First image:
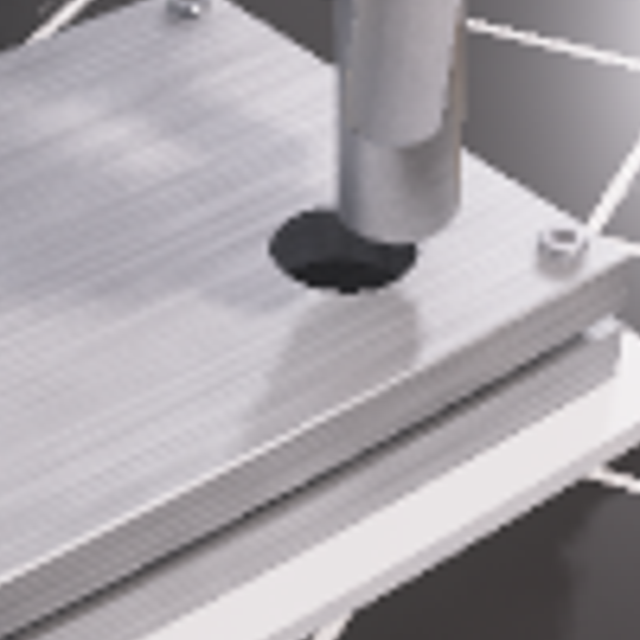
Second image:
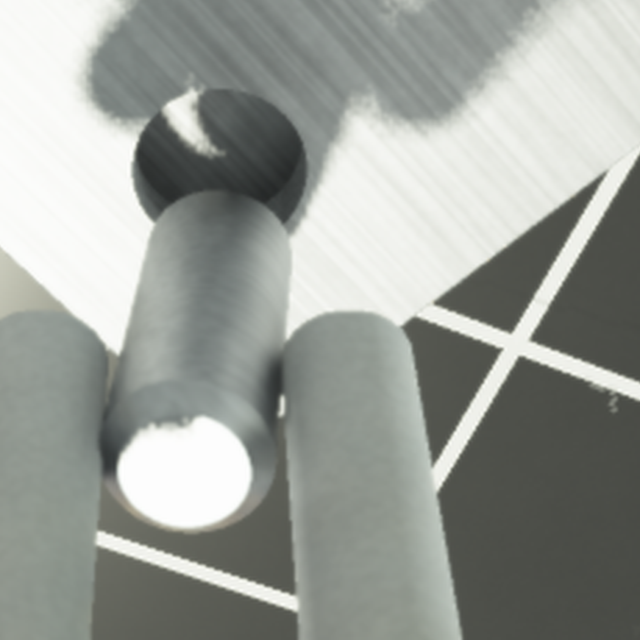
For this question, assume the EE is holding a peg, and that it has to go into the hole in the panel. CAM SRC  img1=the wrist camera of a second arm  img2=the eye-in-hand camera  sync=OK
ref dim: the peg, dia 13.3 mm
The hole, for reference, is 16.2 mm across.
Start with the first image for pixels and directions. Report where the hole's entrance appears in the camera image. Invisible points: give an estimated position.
(343, 248)

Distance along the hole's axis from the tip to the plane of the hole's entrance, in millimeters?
5 mm

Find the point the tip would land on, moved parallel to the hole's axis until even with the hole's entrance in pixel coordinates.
(395, 250)

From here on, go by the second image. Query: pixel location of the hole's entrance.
(219, 171)

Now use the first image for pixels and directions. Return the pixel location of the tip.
(397, 216)

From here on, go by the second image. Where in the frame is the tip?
(220, 249)

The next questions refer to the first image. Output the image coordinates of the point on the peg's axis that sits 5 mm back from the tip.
(398, 181)

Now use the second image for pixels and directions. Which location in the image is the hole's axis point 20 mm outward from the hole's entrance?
(222, 273)

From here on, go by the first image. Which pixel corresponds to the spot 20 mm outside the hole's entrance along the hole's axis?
(350, 95)

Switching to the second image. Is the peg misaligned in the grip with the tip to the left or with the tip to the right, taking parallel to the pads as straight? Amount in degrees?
Right, 4.7°

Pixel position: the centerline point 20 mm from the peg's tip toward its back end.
(203, 352)

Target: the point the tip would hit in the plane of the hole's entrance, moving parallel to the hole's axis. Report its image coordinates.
(219, 227)

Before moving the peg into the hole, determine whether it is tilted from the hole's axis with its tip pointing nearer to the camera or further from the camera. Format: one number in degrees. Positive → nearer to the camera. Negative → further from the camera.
-2.2

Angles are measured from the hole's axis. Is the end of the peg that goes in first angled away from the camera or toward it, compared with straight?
away

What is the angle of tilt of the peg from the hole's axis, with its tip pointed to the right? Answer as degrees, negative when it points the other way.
4.8

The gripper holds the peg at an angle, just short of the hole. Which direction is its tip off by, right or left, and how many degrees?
Right, 4.8 degrees

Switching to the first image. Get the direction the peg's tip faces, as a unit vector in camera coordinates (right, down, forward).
[0.01, 0.88, 0.47]

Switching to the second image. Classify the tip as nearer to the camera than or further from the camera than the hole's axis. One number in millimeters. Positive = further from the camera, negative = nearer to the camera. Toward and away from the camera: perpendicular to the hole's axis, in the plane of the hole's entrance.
6

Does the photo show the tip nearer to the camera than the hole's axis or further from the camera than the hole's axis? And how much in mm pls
Further, 6 mm
